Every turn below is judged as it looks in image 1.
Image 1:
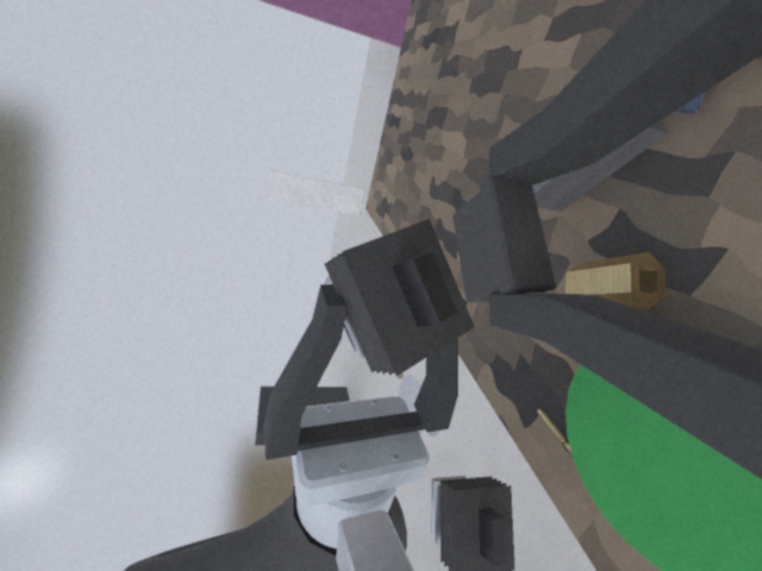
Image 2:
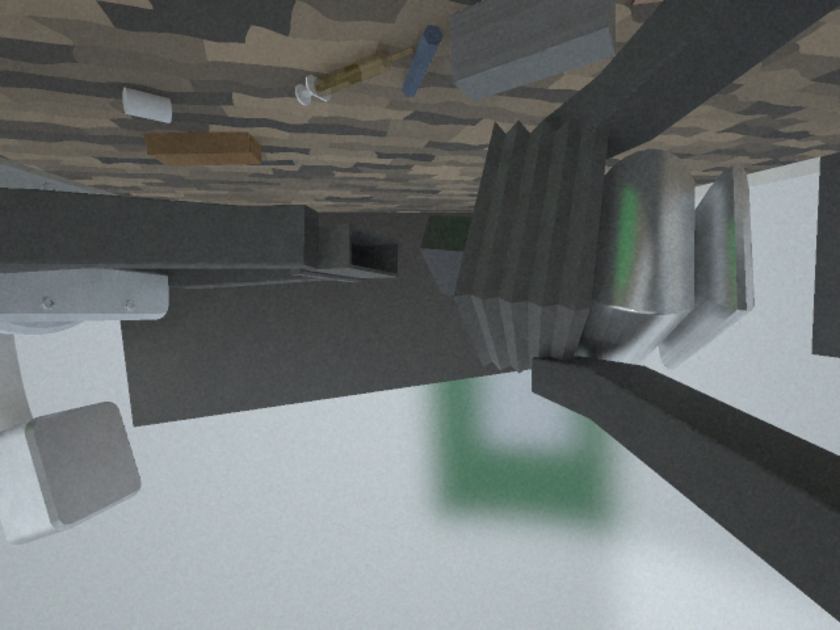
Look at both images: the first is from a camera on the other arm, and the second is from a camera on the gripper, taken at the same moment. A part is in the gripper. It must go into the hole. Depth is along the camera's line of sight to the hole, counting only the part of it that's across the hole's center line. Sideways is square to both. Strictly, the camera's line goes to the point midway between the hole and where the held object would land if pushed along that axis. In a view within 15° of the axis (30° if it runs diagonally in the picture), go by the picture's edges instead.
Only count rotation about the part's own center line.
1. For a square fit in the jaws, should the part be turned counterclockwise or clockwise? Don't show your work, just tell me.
clockwise
